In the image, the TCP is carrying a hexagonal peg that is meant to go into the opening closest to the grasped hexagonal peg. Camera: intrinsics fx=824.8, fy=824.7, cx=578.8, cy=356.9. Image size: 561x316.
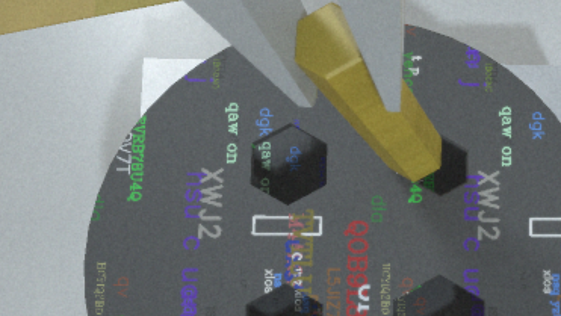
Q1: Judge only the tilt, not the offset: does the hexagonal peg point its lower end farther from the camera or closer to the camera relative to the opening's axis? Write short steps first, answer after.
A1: Lower end at (416, 154)
50 mm back along its center line: (336, 49)
If it were straight, that would be at (376, 49)
The difference has a component of 12.9 px farther from the camera
At about 5.54 px/mm, that's 12.9 / 5.54 = 2.3 mm
Its upper end leans asin(2.3 / 50) = 3° that way, so its lower end points closer to the camera
Answer: Closer
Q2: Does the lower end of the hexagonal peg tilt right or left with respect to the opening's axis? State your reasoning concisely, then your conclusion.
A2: Lower end at (416, 154)
50 mm back along its center line: (336, 49)
If it were straight, that would be at (376, 49)
The difference has a component of 38.1 px left
At about 5.85 px/mm, that's 38.1 / 5.85 = 6.5 mm
Its upper end leans asin(6.5 / 50) = 7° that way, so its lower end points right
Answer: Right
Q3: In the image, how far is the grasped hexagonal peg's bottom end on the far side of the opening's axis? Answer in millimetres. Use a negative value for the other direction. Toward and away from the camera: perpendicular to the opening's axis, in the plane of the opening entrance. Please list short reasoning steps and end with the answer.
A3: Lower end at (416, 154), opening at (440, 165)
Gap along the axis ≈ 0.9 mm
Pushed straight in, it lands at (416, 155)
Its miss has a component of 16.5 px farther from the camera
Scale that way ≈ 4.15 px/mm
Offset = 16.5 / 4.15 = 4.0 mm
Answer: 4.0
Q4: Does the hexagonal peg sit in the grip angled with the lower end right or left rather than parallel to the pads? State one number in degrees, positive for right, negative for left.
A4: 8
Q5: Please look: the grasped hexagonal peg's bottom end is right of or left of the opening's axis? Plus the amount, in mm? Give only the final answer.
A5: Left, 4.4 mm
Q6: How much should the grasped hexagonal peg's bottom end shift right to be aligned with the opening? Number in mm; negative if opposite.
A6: 4.4
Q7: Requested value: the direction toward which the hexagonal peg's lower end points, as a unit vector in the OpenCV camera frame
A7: [0.08, 0.12, 0.99]
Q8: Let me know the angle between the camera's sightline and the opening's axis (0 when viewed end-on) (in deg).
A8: 21°
